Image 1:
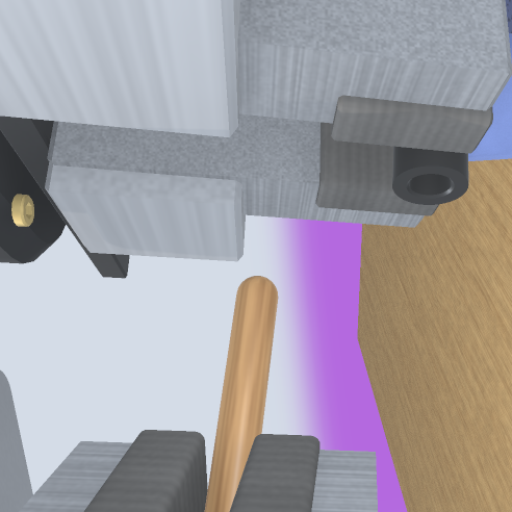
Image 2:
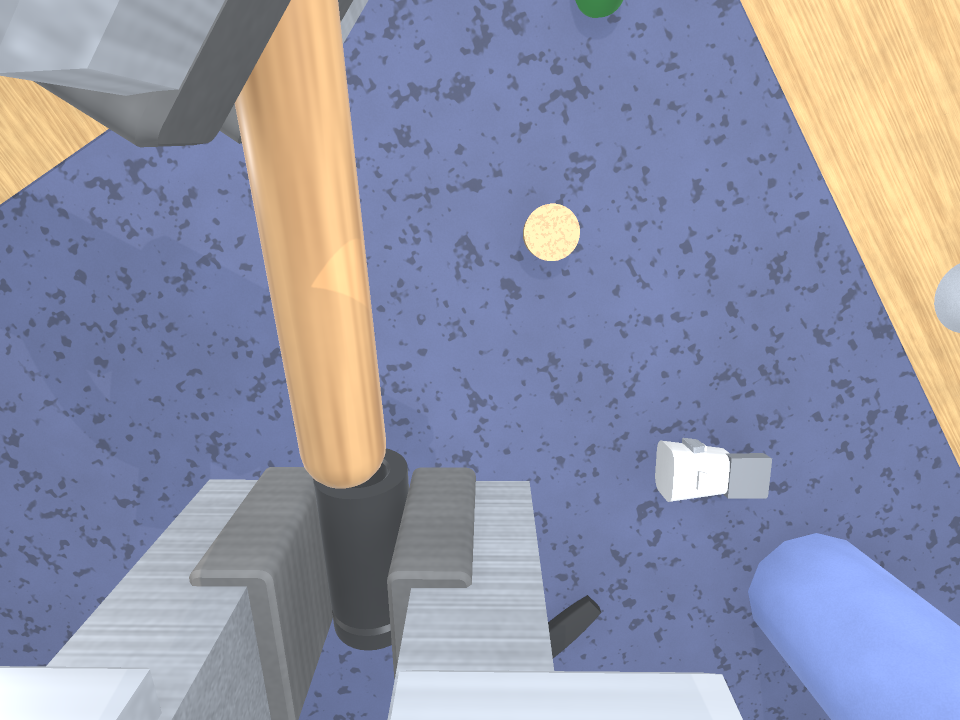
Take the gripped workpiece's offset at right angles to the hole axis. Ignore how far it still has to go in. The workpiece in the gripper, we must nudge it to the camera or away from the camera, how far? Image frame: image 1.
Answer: To the camera, 2.3 mm.

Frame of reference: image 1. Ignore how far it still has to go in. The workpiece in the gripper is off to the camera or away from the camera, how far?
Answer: Away from the camera, 2.3 mm.

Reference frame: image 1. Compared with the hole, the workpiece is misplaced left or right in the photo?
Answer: Left

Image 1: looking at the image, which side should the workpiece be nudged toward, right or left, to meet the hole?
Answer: right

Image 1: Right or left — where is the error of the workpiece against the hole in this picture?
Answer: Left
